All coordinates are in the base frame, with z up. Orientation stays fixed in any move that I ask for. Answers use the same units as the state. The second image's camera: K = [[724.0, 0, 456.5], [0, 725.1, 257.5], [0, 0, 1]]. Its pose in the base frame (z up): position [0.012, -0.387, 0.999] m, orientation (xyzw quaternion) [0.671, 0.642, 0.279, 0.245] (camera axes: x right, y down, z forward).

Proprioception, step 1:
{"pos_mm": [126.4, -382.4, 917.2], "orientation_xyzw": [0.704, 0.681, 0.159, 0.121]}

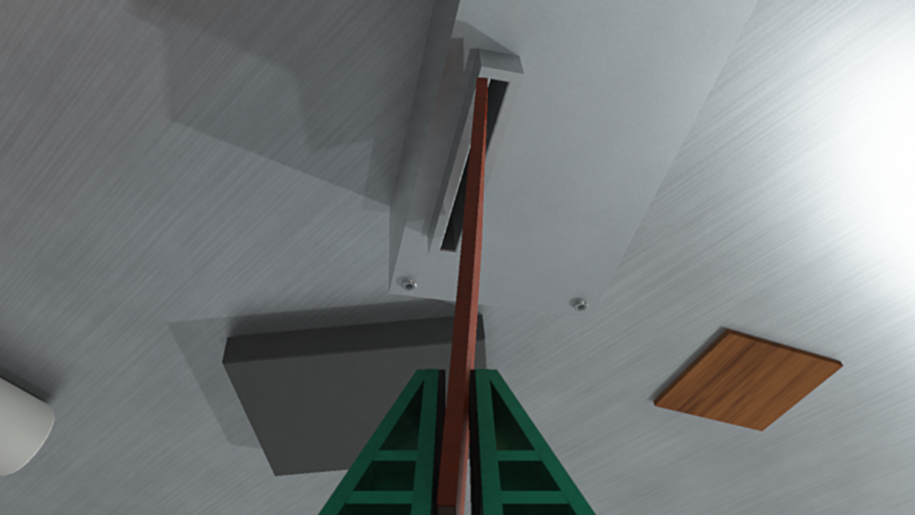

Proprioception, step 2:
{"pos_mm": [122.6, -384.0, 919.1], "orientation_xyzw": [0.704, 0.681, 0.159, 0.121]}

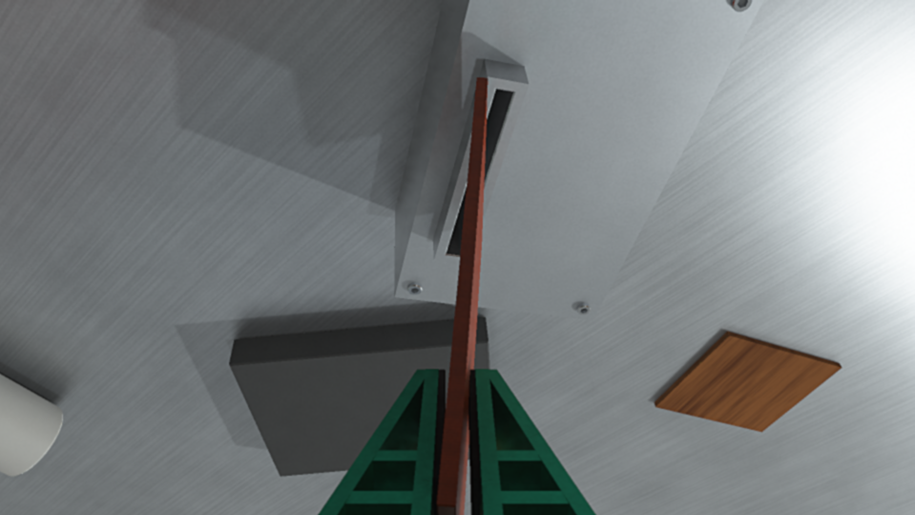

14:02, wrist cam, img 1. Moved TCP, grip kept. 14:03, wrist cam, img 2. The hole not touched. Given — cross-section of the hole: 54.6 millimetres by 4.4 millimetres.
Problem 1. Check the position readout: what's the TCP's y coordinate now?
-384.0
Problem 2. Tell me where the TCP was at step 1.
[126.4, -382.4, 917.2]
